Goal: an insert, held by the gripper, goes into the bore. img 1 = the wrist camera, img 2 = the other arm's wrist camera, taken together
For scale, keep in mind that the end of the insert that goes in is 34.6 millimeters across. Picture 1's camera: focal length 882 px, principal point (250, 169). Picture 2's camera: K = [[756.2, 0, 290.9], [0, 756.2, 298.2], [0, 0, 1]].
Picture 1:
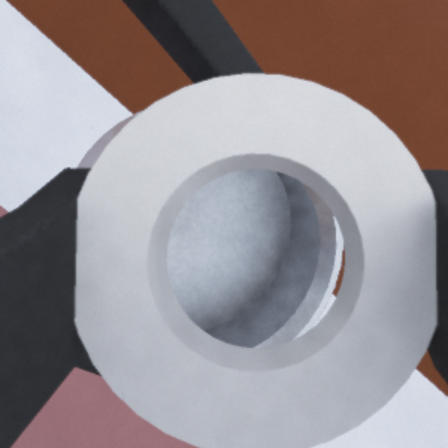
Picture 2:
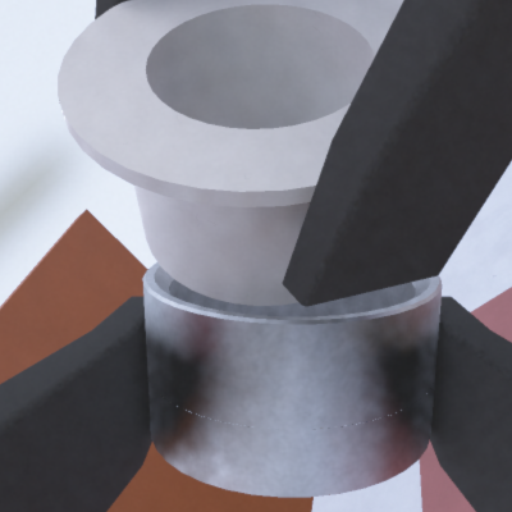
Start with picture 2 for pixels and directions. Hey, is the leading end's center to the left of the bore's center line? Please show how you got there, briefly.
Leading end at (268, 212), bore at (292, 271)
Gap along the axis ≈ 9.0 mm
Pushed straight in, it lands at (268, 274)
Its miss has a component of 24.4 px to the left
Scale that way ≈ 6.92 px/mm
Offset = 24.4 / 6.92 = 3.5 mm
Answer: yes

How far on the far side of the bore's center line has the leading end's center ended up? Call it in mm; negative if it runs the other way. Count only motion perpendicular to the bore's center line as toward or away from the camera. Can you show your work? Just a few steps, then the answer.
Picture 2: leading end at (268, 212), bore at (292, 271)
Picture 1: leading end at (255, 257), bore at (226, 262)
Let g be the gap along the axis, d the offset away from picture 2's camera, and s the offset to the right in picture 2
s ≈ -3.5 mm
In picture 2 it looks 8.2 mm out along the axis: 0.96 g + 0.27 d = 8.2
In picture 1 it looks 2.9 mm out along the axis: 0.5 g + 0.86 d + 0.12 s = 2.9
Solving: g = 8.9 mm, d = -1.3 mm
Answer: -1.3

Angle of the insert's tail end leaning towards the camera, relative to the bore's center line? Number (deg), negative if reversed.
31
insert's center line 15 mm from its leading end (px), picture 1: (255, 259)
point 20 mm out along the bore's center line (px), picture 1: (281, 309)
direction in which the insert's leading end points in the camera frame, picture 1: [0.01, 0.08, 1.00]
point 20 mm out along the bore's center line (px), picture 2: (294, 131)
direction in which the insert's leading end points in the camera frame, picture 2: [0.01, 0.66, 0.75]
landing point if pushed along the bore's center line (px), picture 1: (232, 239)
